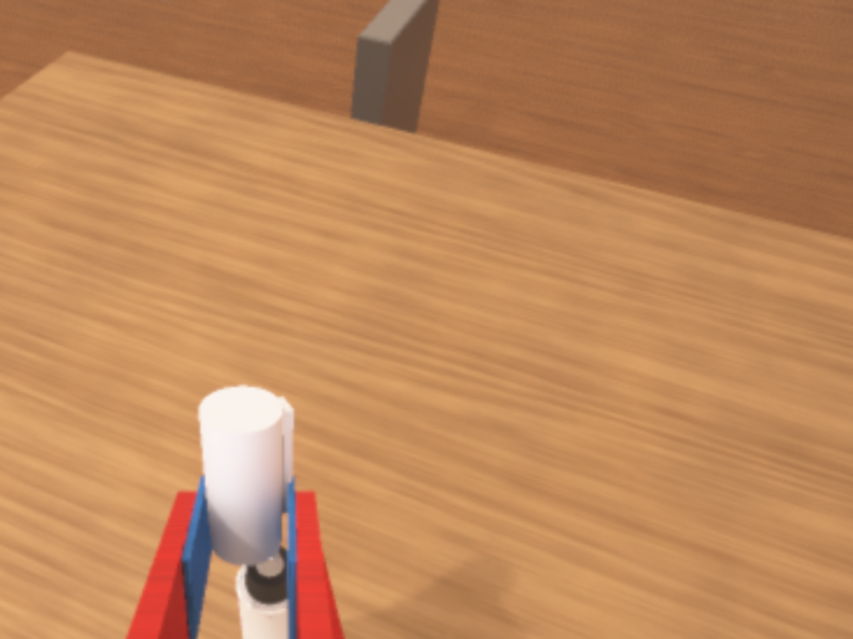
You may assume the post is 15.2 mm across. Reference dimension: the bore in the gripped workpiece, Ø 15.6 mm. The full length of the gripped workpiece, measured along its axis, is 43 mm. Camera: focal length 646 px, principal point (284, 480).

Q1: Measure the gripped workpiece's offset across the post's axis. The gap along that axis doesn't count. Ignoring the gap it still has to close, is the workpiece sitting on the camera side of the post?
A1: No
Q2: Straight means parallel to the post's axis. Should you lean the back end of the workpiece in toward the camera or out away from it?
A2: toward
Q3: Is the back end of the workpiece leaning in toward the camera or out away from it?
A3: away
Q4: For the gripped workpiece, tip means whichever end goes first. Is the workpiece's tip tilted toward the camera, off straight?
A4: Yes.
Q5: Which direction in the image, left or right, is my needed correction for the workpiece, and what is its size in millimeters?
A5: Right, 6 mm
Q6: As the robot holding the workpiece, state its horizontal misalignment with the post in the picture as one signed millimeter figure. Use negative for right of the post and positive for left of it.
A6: +6 mm
